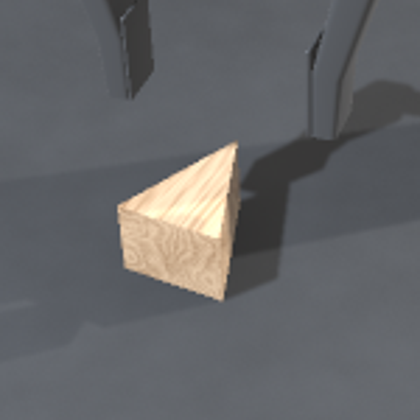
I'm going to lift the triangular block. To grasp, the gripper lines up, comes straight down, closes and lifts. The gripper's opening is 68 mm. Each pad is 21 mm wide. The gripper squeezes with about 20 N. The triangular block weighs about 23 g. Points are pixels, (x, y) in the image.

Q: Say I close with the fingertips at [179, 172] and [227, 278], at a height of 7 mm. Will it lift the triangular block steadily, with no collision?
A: No.
